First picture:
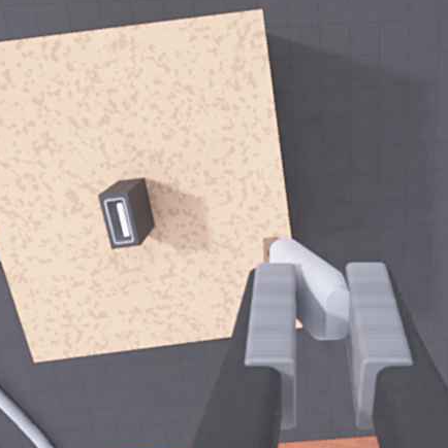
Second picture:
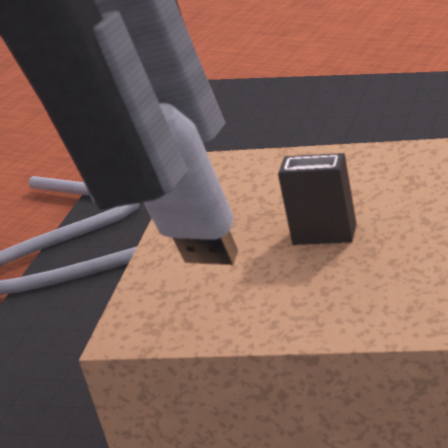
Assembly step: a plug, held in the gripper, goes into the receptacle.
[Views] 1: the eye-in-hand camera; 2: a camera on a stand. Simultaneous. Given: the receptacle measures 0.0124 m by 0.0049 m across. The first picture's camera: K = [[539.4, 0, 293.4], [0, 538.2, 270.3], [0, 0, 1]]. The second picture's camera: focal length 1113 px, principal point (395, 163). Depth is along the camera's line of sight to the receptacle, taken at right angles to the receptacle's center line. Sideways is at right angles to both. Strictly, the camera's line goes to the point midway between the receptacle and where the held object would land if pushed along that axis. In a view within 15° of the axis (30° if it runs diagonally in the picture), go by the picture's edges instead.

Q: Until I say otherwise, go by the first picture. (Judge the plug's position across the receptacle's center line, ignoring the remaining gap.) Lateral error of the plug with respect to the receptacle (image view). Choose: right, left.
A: Right

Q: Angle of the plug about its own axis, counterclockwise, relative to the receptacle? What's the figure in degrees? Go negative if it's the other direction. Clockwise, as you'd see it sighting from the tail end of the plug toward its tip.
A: -6.5

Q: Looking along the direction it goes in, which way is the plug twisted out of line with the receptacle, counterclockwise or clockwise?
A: It's twisted 6.5° clockwise out of line.

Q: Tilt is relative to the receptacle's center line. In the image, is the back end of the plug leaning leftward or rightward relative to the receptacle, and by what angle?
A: Rightward, 15.4°

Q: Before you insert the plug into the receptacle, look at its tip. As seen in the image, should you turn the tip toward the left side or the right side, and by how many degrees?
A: The right side, 15.4 degrees

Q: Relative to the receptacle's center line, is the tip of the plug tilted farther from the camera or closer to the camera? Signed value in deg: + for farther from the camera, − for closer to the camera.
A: 8.9
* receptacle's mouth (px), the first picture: (119, 221)
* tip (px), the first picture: (270, 256)
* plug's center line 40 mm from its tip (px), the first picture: (324, 303)
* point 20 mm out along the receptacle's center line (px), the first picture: (99, 241)
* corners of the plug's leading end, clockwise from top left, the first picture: (262, 237), (277, 235), (277, 274), (263, 276)
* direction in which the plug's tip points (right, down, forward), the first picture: [-0.35, -0.30, 0.89]
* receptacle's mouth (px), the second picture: (311, 162)
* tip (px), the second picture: (211, 256)
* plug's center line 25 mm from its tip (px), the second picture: (178, 186)
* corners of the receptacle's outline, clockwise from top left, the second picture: (289, 158), (336, 156), (333, 166), (286, 168)
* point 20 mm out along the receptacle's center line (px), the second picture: (298, 93)
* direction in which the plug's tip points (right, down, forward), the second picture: [0.16, 0.66, 0.74]
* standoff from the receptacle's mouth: 0.9 mm
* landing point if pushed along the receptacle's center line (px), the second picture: (212, 259)
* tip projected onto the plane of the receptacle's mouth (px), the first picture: (270, 255)

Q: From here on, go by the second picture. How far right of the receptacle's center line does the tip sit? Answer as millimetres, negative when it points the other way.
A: -28.2

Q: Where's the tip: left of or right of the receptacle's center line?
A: left
